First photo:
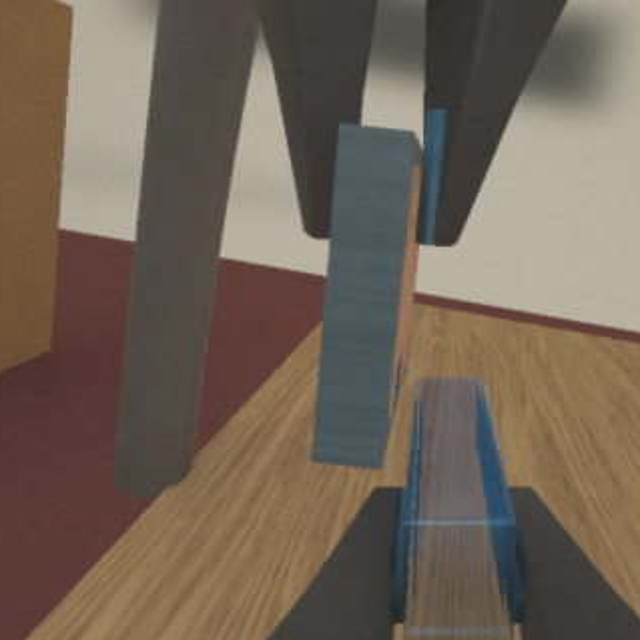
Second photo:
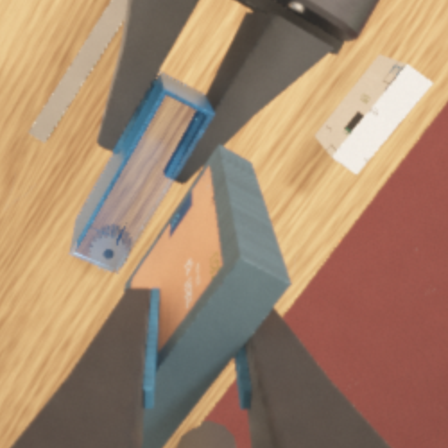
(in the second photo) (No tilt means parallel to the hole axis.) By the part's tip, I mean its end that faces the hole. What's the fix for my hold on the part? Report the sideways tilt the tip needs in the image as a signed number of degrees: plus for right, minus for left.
-6°
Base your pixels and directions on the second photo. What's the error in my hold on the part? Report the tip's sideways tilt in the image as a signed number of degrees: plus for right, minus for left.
6°
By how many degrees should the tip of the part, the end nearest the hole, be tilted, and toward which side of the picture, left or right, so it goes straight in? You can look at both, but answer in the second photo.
6° to the left
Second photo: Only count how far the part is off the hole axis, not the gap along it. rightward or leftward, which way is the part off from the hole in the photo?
rightward
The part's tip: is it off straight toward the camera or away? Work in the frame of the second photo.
Away, by 2°.
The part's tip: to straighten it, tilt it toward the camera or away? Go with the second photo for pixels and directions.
Toward, by 2°.
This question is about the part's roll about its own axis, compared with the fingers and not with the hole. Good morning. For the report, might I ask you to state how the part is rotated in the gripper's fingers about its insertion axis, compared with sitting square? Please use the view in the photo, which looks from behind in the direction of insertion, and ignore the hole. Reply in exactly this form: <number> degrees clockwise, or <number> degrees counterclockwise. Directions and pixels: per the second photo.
30 degrees clockwise
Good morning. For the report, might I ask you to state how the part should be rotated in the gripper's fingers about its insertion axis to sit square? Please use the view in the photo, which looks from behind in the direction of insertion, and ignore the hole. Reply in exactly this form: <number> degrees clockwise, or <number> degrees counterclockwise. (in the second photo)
30 degrees counterclockwise
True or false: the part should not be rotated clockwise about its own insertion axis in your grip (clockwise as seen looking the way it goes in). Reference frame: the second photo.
True
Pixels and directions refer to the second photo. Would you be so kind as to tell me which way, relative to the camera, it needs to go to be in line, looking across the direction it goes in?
Toward the camera
